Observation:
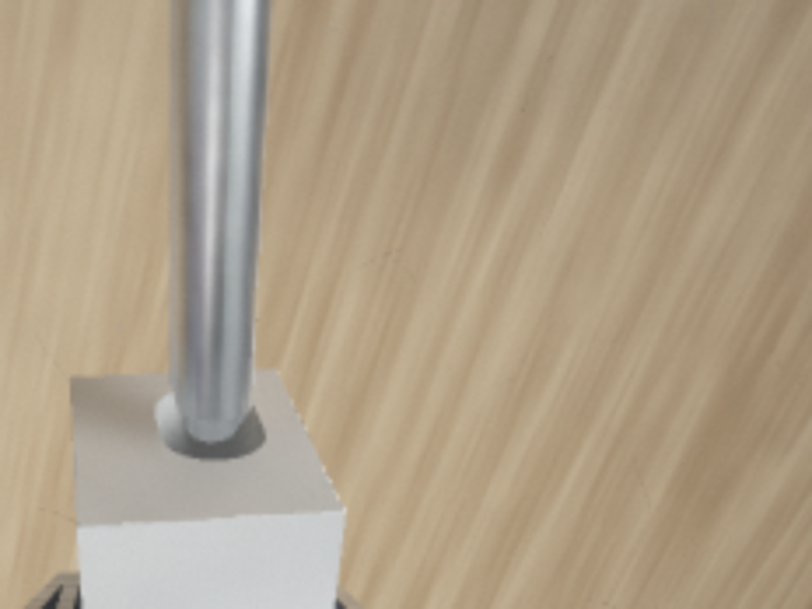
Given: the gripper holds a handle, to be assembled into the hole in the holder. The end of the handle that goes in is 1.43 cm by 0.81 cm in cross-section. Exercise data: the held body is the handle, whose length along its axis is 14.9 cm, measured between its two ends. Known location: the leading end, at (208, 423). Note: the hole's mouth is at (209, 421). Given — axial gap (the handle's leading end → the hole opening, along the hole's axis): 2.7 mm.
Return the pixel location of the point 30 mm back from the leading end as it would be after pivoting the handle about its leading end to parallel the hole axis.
(215, 141)
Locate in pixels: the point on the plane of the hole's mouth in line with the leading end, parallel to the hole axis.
(208, 445)
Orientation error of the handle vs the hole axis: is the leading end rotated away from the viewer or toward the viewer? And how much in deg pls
0°
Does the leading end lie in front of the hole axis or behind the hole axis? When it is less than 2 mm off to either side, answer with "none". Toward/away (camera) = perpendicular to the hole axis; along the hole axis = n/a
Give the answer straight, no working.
in front
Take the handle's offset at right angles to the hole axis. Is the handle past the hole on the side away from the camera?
No
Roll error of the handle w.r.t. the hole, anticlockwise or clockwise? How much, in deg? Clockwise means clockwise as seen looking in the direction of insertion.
0°
